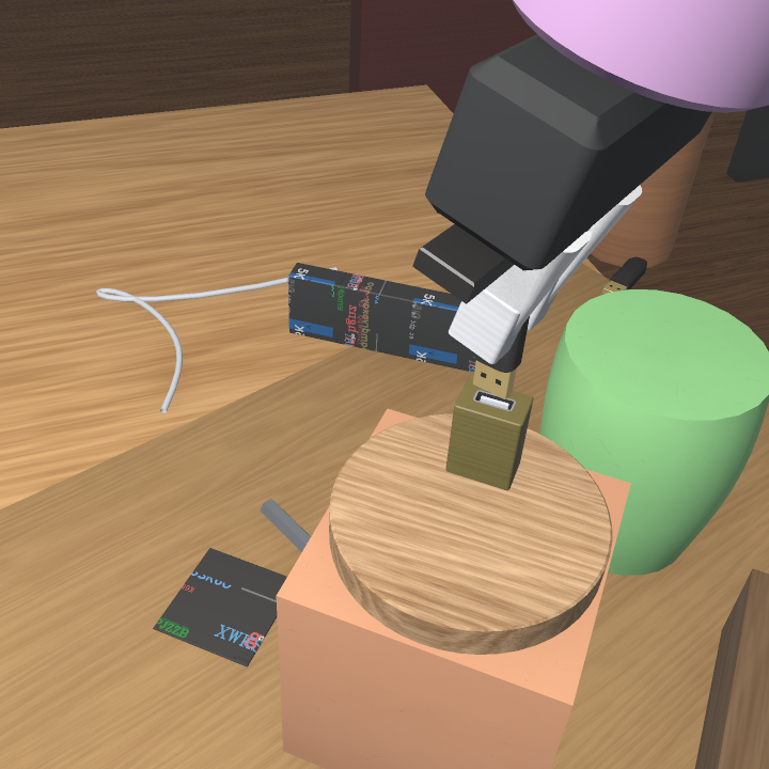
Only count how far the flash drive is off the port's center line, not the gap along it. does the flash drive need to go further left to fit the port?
no

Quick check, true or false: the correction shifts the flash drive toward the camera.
False

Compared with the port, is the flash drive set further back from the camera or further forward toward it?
Further forward

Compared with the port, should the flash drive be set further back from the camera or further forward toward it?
Further back

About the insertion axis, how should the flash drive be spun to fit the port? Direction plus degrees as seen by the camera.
CCW 14.0°

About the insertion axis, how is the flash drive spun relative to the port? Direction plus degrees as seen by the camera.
CW 14.0°
